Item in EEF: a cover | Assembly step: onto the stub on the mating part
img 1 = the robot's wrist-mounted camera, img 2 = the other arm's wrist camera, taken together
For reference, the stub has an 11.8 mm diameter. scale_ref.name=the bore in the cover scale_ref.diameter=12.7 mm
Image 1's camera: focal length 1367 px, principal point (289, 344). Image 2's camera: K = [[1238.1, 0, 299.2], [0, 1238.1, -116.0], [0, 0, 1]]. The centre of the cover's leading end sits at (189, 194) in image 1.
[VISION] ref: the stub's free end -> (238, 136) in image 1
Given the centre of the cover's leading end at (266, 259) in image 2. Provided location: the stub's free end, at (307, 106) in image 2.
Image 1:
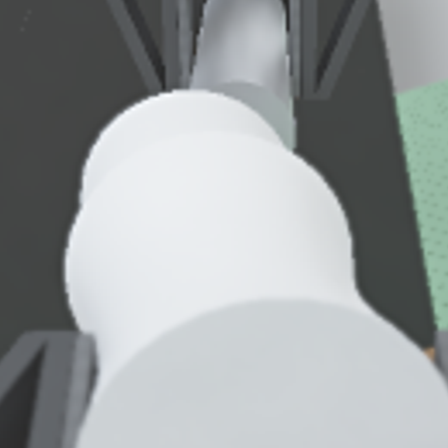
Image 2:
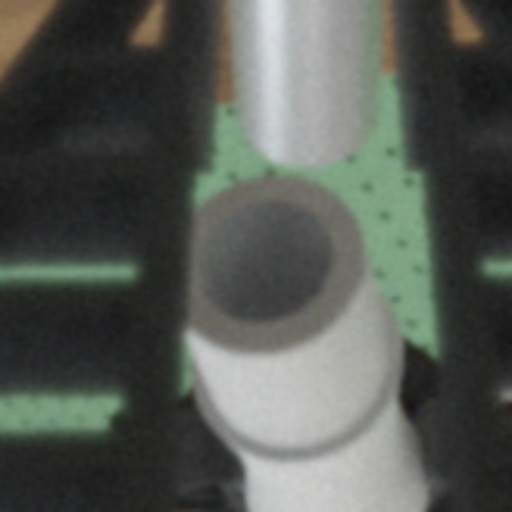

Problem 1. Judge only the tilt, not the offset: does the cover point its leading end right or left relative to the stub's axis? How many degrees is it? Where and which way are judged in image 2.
Left, 8 degrees

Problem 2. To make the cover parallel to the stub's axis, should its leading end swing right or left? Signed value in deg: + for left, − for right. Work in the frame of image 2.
-8

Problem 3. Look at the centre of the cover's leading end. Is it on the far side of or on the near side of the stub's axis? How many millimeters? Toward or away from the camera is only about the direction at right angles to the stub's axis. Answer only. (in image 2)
Near side, 1.1 mm

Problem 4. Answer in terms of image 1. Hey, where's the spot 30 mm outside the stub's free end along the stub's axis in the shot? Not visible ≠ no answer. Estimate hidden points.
(233, 240)

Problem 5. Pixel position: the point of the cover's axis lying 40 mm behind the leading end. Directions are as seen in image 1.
(247, 395)

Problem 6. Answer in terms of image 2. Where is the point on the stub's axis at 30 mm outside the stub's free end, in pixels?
(310, 291)

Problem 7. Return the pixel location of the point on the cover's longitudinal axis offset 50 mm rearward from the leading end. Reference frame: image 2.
(336, 477)

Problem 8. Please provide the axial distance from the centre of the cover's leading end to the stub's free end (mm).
21.8 mm

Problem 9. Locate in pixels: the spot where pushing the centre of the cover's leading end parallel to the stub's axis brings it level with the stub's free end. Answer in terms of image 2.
(257, 118)

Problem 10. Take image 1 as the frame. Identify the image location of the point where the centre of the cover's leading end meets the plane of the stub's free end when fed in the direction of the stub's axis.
(198, 125)

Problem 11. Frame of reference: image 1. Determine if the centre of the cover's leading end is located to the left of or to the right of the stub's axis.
Left

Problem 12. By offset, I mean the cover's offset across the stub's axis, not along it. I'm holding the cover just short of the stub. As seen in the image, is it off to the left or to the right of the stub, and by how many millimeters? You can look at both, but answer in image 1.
To the left, 4.2 mm
